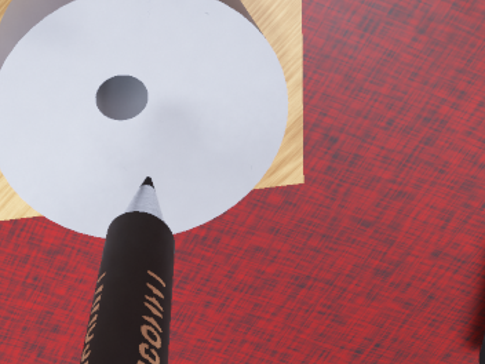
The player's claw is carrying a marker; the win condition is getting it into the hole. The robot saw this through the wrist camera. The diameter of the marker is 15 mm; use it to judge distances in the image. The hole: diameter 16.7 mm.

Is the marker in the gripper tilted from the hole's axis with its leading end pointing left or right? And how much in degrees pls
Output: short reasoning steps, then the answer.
Leading end at (148, 179)
50 mm back along its center line: (128, 328)
If it were straight, that would be at (192, 355)
The difference has a component of 55.3 px left
At about 5.37 px/mm, that's 55.3 / 5.37 = 10.3 mm
Its back end leans asin(10.3 / 50) = 12° that way, so its leading end points right
So: Right, 12°
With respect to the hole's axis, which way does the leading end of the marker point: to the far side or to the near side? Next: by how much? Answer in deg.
Far side, 9°
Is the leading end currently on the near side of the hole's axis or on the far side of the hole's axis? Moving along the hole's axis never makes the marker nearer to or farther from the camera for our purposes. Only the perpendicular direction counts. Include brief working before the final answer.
Leading end at (148, 179), hole at (121, 97)
Gap along the axis ≈ 45.1 mm
Pushed straight in, it lands at (125, 83)
Its miss has a component of 13.1 px to the near side
Scale that way ≈ 2.75 px/mm
Offset = 13.1 / 2.75 = 4.8 mm
So: Near side
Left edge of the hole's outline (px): (96, 103)
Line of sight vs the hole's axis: 33°
